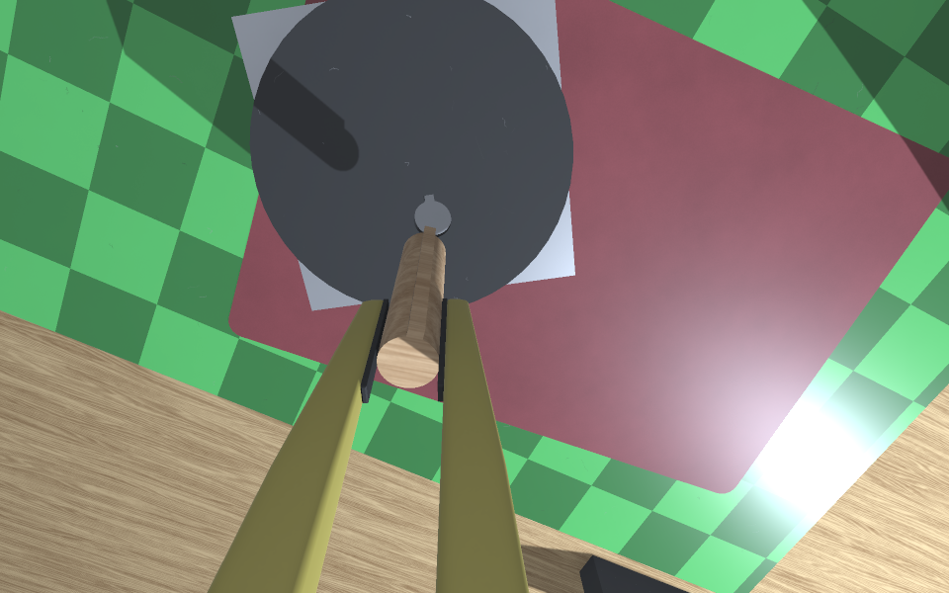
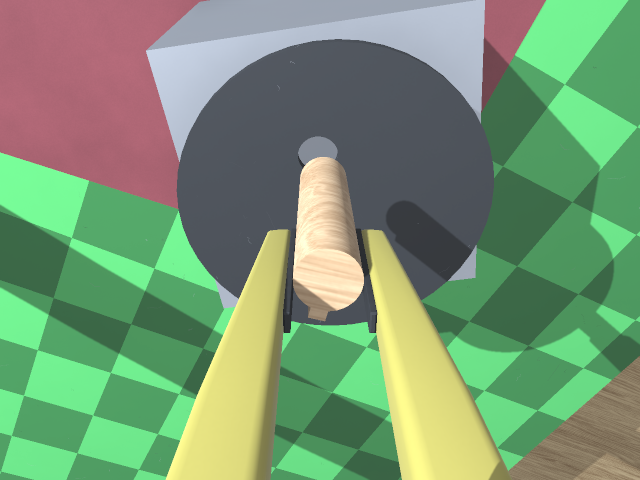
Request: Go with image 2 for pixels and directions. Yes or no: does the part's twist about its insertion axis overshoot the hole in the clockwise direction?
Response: Yes

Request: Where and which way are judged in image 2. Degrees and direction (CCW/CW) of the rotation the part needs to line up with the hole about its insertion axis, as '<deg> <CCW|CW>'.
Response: 23 CCW

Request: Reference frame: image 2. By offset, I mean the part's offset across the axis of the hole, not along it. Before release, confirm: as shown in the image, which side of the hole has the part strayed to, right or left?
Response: Right

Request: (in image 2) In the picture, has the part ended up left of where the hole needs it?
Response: No

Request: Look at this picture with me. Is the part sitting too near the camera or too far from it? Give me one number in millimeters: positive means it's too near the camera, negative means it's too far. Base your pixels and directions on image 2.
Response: +5 mm

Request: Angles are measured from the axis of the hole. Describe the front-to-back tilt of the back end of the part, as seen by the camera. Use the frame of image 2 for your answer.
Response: Leaning toward the camera

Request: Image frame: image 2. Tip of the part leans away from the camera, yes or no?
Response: Yes
